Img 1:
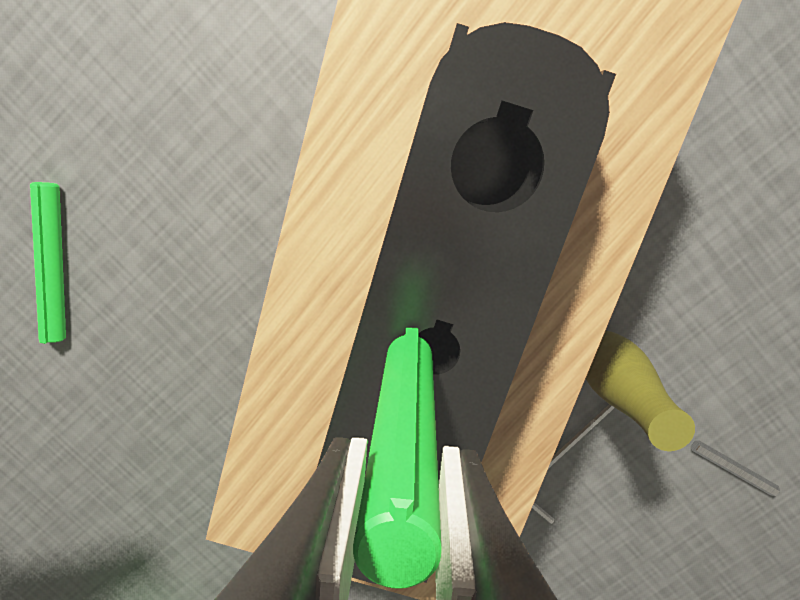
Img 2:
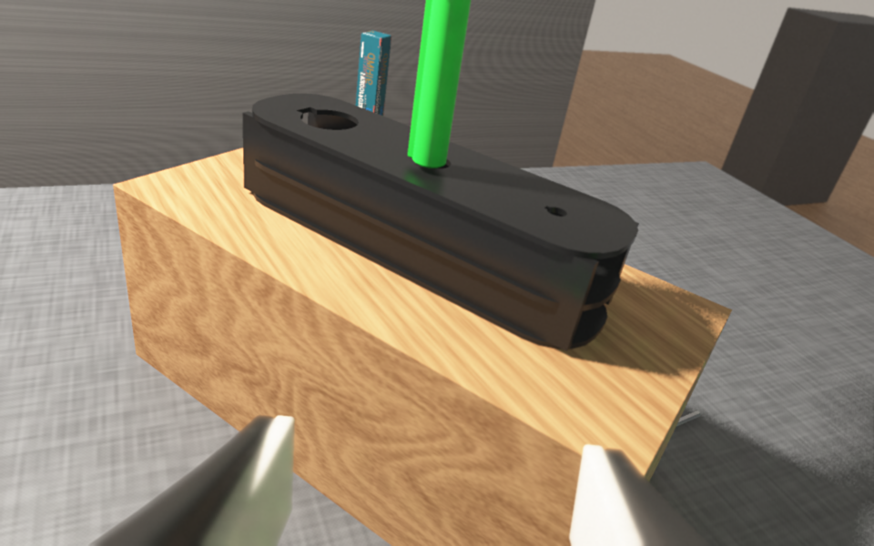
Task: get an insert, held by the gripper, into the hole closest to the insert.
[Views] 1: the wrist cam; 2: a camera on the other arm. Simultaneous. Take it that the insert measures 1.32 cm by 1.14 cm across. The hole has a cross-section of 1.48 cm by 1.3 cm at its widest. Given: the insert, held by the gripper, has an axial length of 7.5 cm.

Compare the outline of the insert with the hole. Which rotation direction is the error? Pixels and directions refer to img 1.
Counterclockwise
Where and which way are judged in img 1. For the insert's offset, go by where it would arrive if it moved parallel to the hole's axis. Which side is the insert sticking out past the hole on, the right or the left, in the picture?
left
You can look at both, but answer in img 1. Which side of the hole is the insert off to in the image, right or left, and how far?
Left, 6.5 mm
